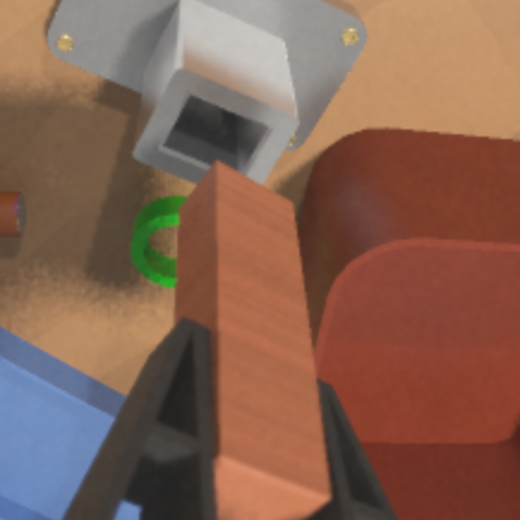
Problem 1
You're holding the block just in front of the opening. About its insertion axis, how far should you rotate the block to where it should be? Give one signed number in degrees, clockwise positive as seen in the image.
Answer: -7°
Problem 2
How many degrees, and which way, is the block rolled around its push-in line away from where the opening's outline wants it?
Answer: 7° clockwise.
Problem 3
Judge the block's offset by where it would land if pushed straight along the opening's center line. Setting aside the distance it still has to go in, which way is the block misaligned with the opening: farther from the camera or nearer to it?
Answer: Farther
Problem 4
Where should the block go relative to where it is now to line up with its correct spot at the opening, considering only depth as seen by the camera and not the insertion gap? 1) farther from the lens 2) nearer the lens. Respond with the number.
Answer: 2
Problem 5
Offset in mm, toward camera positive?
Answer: -2.3 mm
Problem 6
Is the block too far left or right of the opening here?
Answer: right
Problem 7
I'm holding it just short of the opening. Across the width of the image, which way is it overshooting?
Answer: To the right.
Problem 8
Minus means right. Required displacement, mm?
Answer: 4.1 mm
